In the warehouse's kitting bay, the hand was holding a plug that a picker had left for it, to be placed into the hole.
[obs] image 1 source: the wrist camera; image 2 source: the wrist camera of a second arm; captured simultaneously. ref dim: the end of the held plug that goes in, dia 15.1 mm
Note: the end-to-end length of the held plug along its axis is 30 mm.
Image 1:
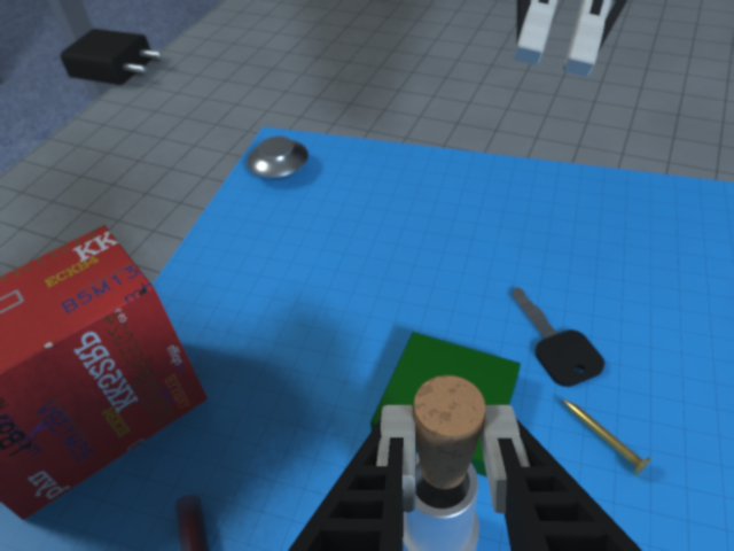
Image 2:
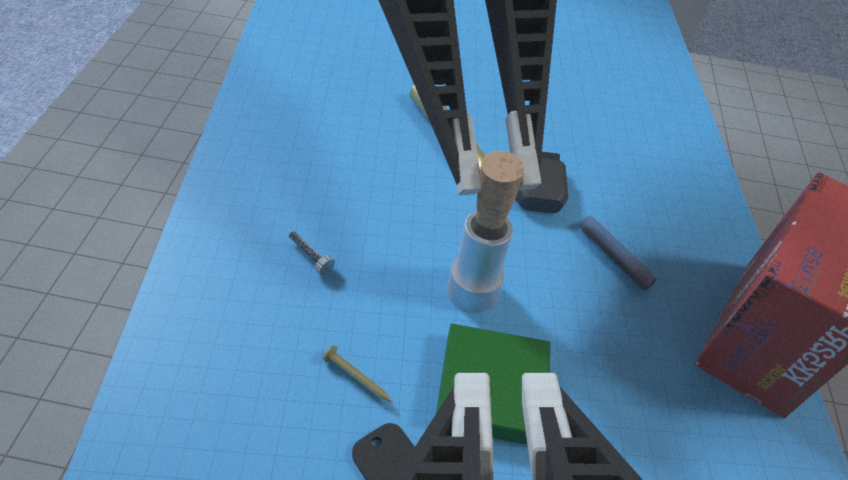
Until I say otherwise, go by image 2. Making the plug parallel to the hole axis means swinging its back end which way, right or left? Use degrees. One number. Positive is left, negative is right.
-0.7

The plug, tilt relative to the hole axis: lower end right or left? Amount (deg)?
right, 0.7°

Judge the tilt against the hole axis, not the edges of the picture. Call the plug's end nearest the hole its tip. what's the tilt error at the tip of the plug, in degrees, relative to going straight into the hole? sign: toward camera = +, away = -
-2.6°

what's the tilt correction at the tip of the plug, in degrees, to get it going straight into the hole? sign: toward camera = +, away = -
+2.6°

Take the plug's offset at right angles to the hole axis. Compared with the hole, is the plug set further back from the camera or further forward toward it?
Further forward
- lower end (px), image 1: x=443, y=467
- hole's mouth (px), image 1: x=440, y=480
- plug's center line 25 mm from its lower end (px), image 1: x=448, y=415
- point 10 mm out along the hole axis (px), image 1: x=441, y=463
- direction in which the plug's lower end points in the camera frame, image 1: [0.04, 0.70, 0.71]
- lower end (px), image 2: x=490, y=217
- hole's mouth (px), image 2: x=489, y=226
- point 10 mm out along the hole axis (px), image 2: x=493, y=209
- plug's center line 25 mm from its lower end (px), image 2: x=500, y=174
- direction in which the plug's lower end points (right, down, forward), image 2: [-0.07, 0.62, 0.78]
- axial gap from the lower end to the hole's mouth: 6.2 mm
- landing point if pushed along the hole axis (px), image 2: x=488, y=227
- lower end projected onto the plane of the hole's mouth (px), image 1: x=442, y=477

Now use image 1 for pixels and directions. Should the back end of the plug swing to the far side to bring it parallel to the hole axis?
no

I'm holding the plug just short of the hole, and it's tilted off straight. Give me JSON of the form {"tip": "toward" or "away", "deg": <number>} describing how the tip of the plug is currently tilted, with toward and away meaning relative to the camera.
{"tip": "toward", "deg": 2.2}
